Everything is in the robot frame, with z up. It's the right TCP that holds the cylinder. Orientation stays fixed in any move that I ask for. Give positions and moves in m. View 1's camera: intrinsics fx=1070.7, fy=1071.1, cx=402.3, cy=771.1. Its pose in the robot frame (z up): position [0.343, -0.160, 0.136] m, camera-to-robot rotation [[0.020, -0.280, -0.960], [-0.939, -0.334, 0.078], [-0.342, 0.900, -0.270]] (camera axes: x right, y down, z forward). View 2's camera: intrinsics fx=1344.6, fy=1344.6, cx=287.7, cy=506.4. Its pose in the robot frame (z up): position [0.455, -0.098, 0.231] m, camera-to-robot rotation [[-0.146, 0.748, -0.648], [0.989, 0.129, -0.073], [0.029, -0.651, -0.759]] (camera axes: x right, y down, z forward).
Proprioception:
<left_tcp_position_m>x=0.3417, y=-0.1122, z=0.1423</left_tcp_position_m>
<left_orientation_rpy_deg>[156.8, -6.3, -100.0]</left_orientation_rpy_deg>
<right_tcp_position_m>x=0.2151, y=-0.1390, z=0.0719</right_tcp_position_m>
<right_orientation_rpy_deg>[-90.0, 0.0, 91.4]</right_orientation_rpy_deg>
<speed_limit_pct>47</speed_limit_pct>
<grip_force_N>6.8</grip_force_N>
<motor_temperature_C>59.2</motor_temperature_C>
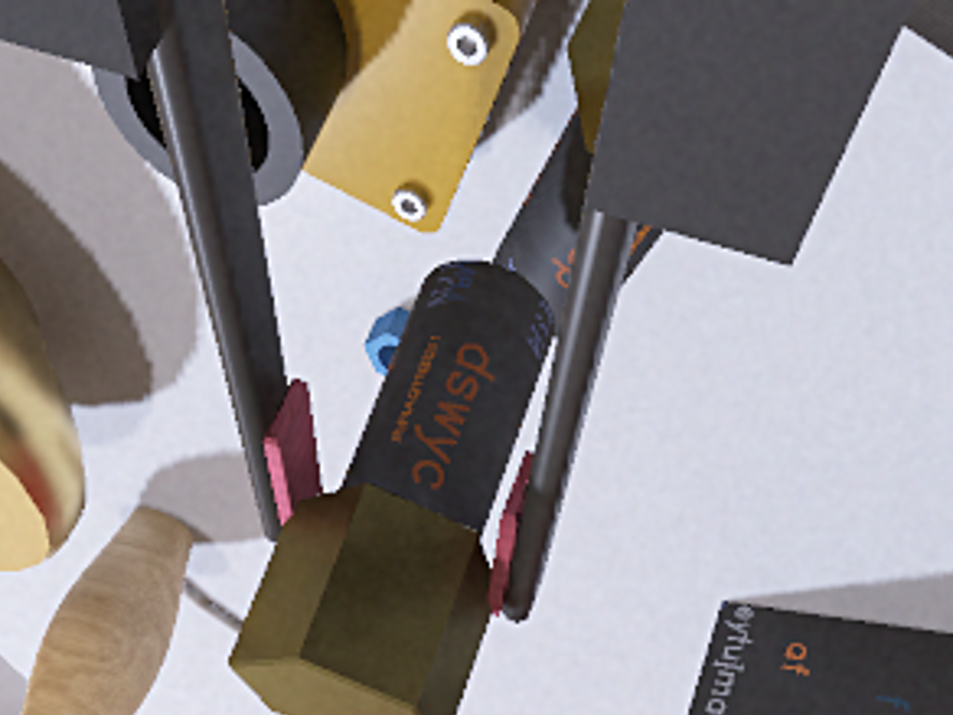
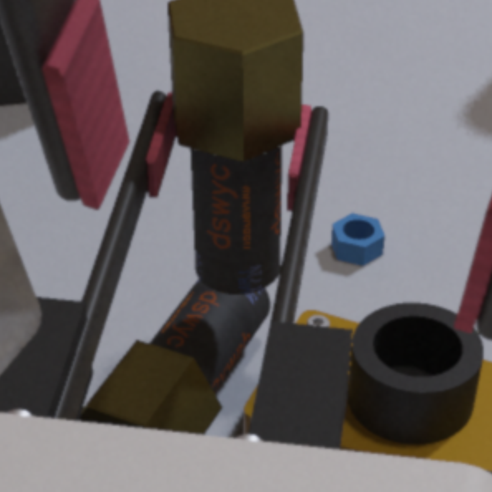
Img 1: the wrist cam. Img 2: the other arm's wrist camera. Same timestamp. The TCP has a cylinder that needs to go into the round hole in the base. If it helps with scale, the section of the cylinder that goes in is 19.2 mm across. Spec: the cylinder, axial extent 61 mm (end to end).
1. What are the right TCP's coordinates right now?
x=0.2151, y=-0.1390, z=0.0719
